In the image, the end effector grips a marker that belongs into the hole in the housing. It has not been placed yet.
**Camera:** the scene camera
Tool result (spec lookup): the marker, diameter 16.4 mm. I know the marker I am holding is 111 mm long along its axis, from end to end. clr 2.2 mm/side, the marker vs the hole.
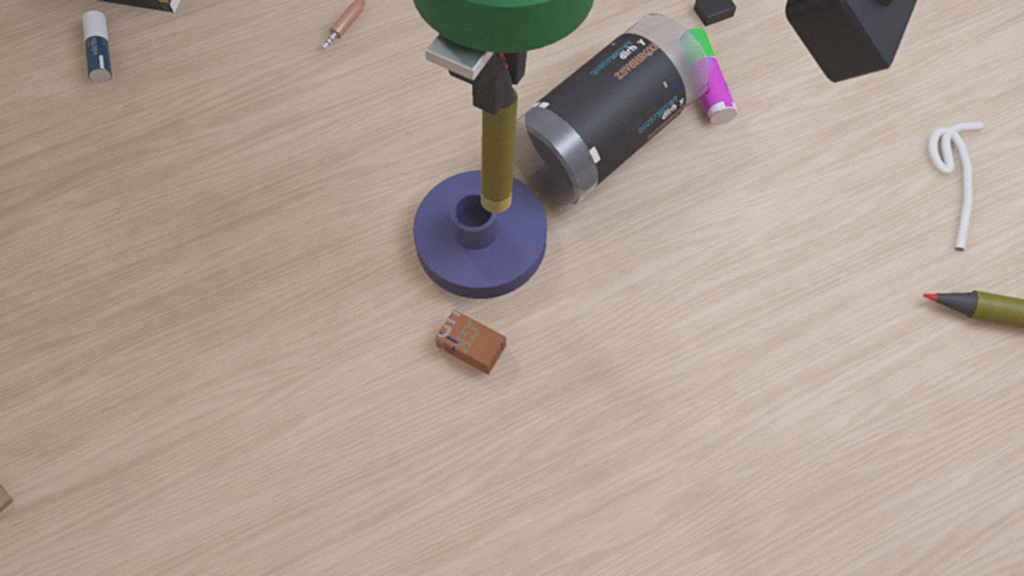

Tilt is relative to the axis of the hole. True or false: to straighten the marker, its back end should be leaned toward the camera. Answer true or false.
true
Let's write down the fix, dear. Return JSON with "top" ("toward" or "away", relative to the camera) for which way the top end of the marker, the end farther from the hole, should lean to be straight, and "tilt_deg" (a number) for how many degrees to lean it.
{"top": "toward", "tilt_deg": 4.6}
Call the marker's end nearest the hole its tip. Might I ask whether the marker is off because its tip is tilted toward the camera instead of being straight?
Yes
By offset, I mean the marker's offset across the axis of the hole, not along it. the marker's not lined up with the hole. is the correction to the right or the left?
to the left
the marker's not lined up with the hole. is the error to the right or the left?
to the right
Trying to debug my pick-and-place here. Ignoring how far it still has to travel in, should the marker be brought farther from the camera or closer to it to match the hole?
Farther
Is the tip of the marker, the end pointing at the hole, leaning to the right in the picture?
No
